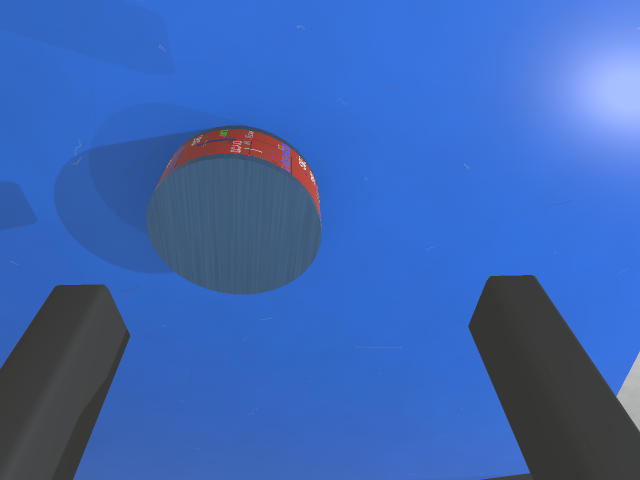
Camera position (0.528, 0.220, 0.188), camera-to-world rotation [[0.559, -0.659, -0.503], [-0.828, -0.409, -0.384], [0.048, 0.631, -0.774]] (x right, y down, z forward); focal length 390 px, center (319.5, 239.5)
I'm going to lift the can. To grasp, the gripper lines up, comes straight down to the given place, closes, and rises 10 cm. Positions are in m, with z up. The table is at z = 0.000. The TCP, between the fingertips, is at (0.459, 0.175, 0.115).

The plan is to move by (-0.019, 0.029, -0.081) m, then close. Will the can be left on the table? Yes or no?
Yes

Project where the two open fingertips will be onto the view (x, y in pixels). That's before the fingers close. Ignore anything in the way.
(104, 167) and (332, 165)

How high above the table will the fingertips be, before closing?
0.035 m
